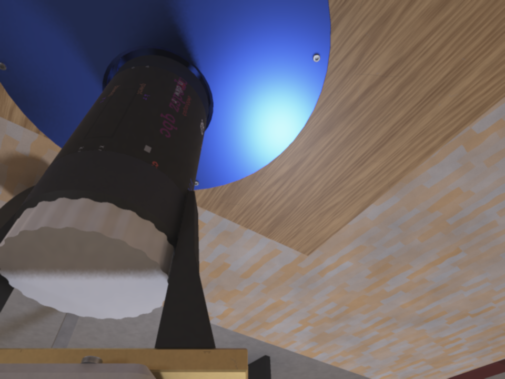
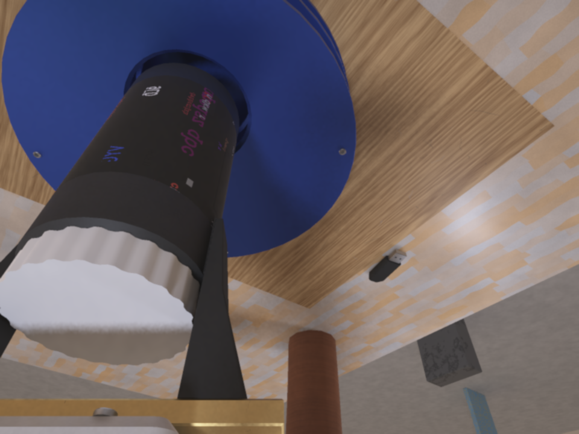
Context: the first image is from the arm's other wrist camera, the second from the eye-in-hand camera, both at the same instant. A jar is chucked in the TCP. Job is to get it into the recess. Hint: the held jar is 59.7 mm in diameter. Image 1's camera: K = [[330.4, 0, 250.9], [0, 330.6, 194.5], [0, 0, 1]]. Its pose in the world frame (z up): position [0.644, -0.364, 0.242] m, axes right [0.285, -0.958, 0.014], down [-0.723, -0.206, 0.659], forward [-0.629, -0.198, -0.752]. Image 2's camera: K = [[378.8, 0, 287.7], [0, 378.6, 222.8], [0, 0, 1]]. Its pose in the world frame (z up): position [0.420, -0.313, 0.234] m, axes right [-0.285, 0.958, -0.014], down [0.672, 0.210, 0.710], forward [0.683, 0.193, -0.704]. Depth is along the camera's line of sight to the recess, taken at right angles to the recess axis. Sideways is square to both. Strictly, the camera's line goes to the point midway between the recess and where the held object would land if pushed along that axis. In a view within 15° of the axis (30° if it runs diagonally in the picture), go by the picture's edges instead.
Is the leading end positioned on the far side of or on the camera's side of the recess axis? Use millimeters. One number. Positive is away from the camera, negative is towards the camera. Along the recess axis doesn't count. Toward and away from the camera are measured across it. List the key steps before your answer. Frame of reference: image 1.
Image 1: leading end at (161, 101), recess at (159, 102)
Image 2: leading end at (185, 116), recess at (188, 113)
Let g be the gap along the axis, d the offset away from image 1's camera, and s the offset to the right in image 1
s ≈ 1.2 mm
In image 1 it looks -1.0 mm out along the axis: 0.49 g + 0.87 d = -1.0
In image 2 it looks 2.2 mm out along the axis: 0.54 g - 0.84 d - 0.03 s = 2.2
Solving: g = 1.3 mm, d = -1.9 mm
So: -1.9
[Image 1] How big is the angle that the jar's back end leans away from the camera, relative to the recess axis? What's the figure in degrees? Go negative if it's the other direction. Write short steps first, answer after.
If it were straight, the jar would be seen about 29° from end-on
It's seen about 31° from end-on
Its back end leans 31 - 29 = 2° away from the camera, so its leading end points towards the camera
So: 2
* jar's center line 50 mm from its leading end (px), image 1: (142, 148)
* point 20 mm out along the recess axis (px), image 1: (152, 117)
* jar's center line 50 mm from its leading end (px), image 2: (163, 169)
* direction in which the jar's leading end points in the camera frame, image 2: [0.00, -0.68, 0.73]
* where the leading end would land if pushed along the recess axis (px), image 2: (185, 115)
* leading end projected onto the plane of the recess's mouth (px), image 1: (161, 101)
